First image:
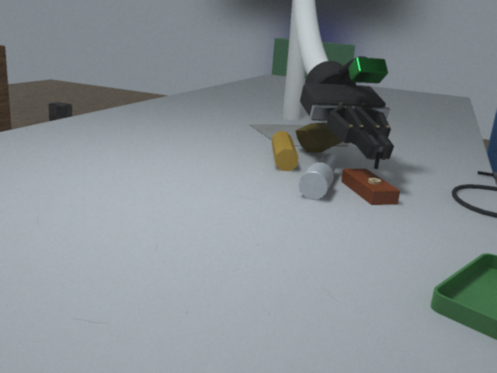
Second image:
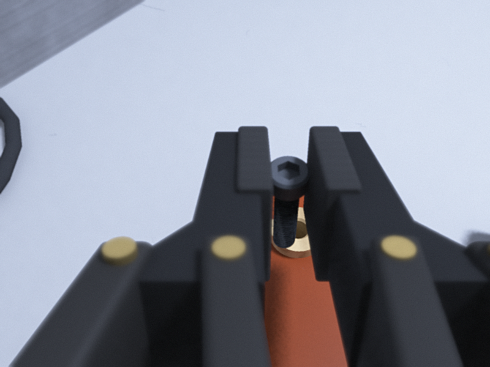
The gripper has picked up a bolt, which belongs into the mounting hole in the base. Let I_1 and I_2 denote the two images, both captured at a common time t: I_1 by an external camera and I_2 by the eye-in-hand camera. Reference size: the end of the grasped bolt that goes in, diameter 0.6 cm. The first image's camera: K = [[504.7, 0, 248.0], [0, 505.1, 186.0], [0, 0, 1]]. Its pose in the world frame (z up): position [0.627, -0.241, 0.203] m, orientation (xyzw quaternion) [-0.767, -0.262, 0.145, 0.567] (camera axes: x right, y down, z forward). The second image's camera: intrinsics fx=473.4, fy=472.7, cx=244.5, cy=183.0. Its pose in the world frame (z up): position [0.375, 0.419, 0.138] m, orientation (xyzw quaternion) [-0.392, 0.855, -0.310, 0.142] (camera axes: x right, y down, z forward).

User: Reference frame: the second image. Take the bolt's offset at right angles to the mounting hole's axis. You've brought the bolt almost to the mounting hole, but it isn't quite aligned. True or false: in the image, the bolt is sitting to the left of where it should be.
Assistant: True

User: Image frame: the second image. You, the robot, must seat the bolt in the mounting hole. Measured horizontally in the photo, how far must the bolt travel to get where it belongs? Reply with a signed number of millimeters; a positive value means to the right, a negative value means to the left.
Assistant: +3 mm

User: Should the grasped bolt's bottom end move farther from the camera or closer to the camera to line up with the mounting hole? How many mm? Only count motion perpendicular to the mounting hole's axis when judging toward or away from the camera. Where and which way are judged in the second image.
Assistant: Farther, 12 mm

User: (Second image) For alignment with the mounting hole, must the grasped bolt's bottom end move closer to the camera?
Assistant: No

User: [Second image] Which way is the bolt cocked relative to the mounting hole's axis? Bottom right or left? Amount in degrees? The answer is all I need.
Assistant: Right, 1 deg

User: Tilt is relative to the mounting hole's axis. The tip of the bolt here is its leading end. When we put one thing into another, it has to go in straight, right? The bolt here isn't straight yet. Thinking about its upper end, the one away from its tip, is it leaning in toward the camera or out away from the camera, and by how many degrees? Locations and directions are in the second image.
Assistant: In toward the camera, 2 degrees.
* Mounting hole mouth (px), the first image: (374, 179)
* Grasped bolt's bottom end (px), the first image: (375, 168)
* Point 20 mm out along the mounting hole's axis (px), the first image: (377, 164)
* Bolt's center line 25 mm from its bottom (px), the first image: (379, 149)
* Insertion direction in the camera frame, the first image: [-0.07, 0.95, 0.31]
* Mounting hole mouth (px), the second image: (297, 228)
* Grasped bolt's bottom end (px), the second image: (283, 239)
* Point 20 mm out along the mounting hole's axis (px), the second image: (304, 184)
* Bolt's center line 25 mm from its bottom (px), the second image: (288, 178)
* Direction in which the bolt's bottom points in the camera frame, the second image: [0.03, 0.62, 0.79]
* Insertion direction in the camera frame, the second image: [0.00, 0.64, 0.77]
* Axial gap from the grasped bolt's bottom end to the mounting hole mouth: 11 mm
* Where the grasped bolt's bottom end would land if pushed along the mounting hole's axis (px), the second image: (281, 261)
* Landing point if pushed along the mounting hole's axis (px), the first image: (374, 177)
